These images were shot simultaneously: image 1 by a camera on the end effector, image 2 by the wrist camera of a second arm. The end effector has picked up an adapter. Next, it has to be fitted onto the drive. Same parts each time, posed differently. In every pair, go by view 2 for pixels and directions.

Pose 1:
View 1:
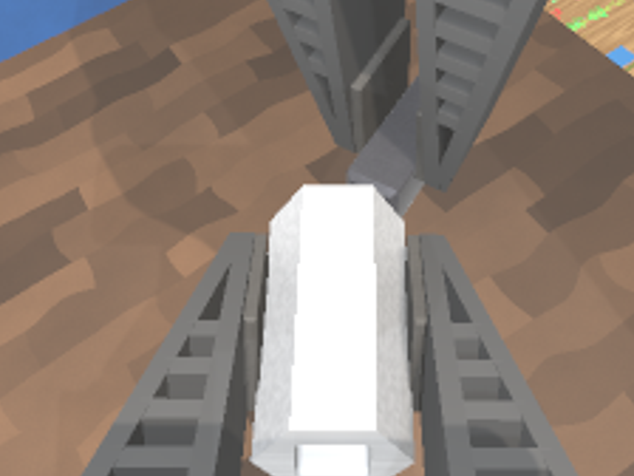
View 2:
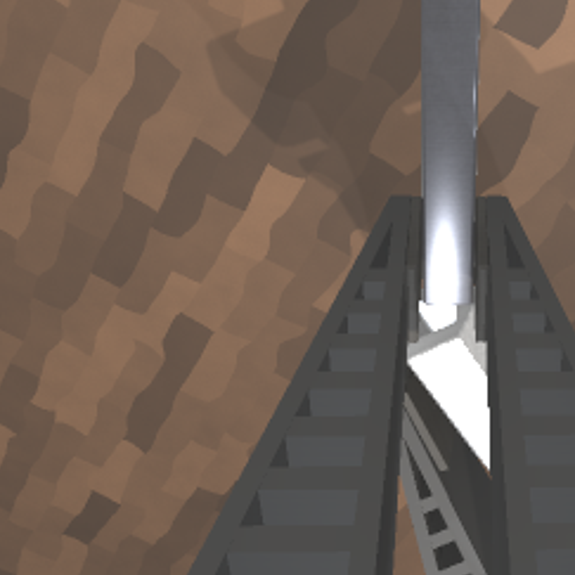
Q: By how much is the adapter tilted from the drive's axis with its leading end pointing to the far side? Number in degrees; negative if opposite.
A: -1.2
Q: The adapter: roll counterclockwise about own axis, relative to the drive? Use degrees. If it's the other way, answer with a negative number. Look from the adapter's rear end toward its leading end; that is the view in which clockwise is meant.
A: -0.8
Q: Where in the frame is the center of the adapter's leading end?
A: (433, 313)

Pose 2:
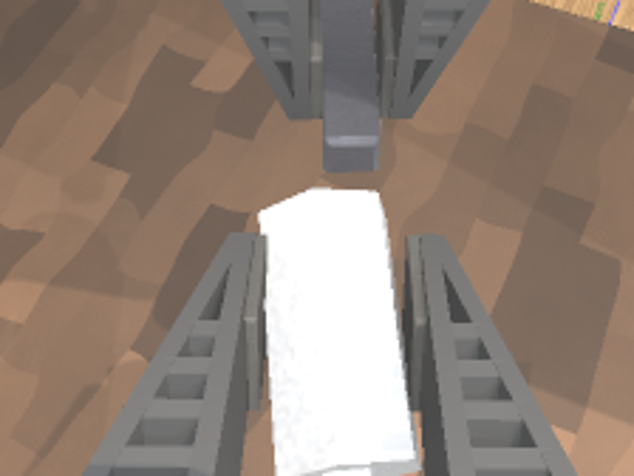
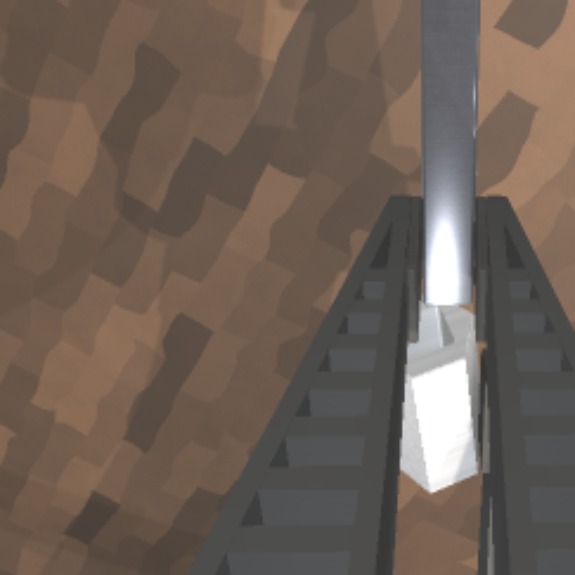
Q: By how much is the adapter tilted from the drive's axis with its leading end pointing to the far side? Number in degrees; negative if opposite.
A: -9.6
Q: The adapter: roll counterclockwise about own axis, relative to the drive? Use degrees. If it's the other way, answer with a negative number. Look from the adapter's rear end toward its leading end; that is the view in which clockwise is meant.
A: -19.8
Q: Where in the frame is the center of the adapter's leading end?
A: (423, 331)

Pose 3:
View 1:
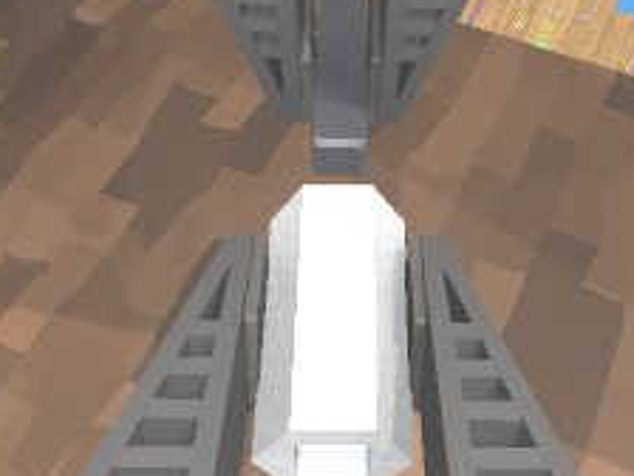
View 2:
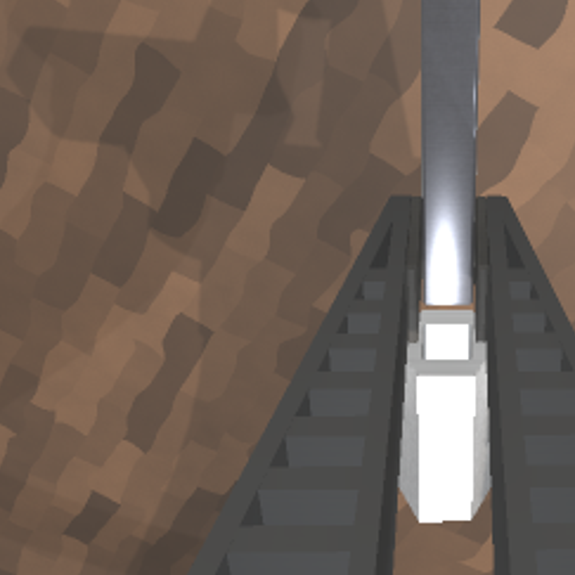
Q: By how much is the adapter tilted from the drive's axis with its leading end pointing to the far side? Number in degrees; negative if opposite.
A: 0.0
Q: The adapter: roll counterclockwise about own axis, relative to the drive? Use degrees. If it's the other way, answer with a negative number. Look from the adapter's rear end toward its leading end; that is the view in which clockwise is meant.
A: 0.0
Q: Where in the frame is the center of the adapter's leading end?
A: (447, 341)

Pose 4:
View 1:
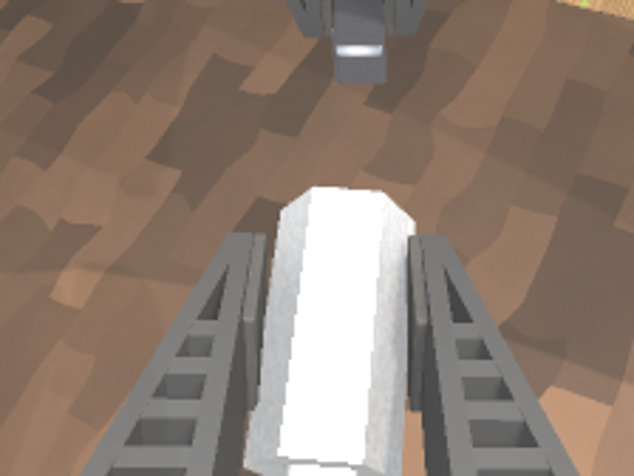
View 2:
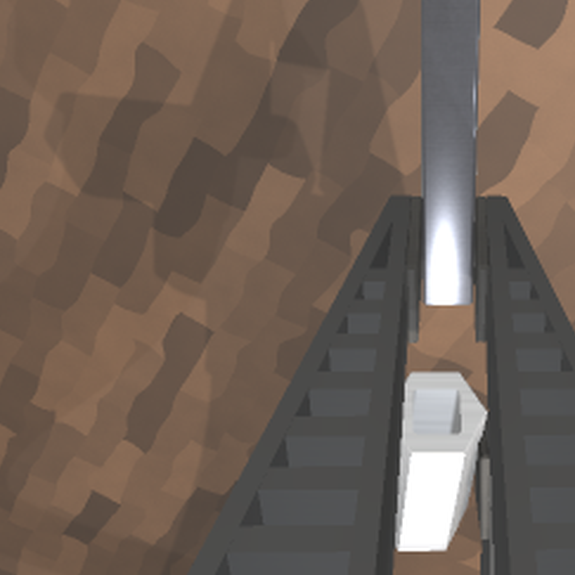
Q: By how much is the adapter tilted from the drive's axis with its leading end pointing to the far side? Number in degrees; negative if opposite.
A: -10.9
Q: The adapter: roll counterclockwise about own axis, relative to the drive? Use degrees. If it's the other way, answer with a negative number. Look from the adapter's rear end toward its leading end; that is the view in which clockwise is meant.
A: -3.5
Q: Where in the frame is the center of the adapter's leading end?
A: (436, 411)

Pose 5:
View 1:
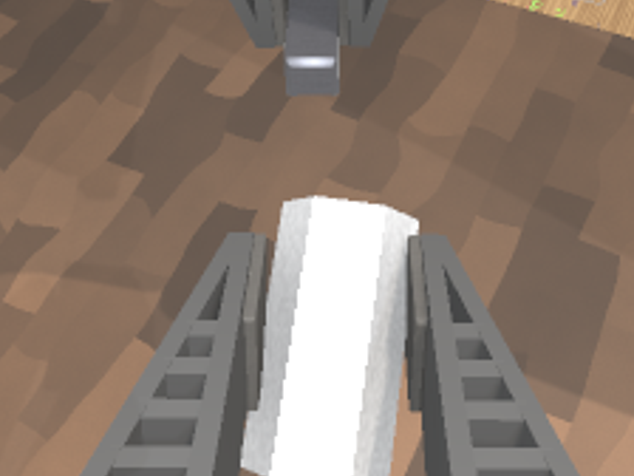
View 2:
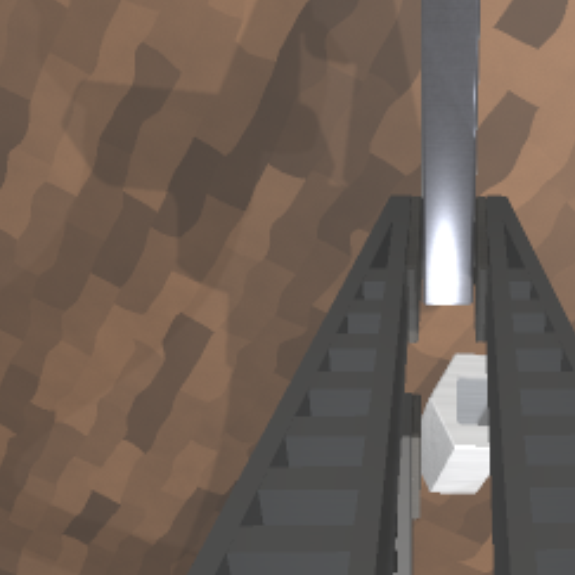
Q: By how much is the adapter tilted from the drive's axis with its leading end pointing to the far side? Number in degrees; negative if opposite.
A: -27.1
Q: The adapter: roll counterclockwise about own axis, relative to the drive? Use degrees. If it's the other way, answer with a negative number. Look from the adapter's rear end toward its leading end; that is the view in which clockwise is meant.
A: -1.7
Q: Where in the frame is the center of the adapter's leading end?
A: (480, 399)

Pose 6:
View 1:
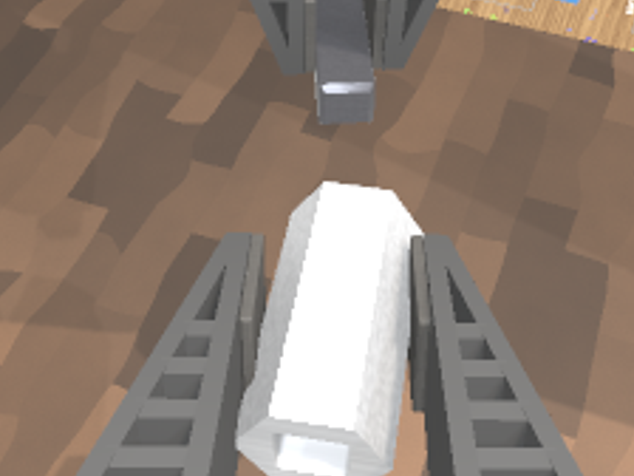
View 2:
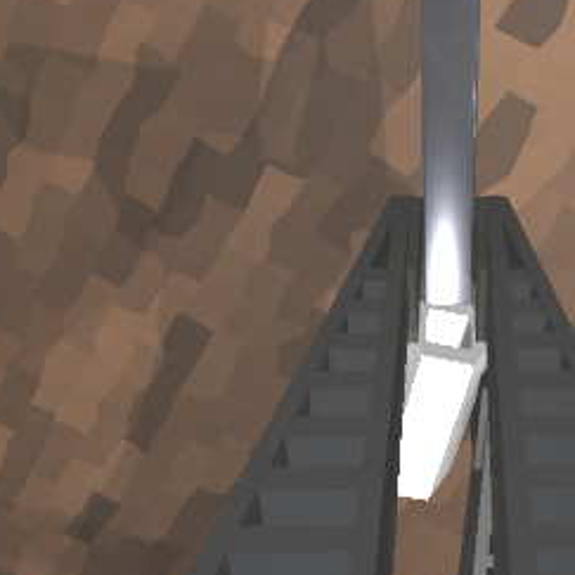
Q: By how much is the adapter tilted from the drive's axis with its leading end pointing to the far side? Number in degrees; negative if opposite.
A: +0.6
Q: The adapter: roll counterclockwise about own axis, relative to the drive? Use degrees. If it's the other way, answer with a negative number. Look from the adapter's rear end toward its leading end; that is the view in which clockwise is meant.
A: 0.0
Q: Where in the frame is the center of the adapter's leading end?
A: (449, 328)
